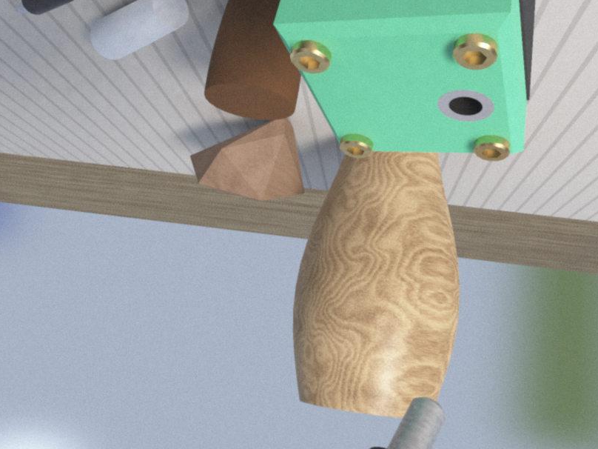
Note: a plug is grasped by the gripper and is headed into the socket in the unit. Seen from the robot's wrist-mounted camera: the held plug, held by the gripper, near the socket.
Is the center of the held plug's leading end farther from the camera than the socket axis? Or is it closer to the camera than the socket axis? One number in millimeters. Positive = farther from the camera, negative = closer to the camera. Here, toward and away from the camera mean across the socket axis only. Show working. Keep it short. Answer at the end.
Tip at [430, 406], socket at [465, 106]
Gap along the axis ≈ 50.6 mm
Pushed straight in, it lands at [464, 116]
Its miss has a component of 10.5 px farther from the camera
Scale that way ≈ 3.04 px/mm
Offset = 10.5 / 3.04 = 3.5 mm
Answer: 3.5

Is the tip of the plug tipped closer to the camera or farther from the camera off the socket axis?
farther

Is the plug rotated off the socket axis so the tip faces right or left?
right

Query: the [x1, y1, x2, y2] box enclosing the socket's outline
[448, 96, 482, 115]

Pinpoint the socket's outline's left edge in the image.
[448, 104]

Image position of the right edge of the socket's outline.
[482, 107]

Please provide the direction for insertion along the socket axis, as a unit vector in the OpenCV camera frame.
[0.18, -0.87, 0.46]

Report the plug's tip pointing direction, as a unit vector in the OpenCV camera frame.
[0.49, -0.55, 0.67]

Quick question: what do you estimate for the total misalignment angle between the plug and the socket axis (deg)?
29°
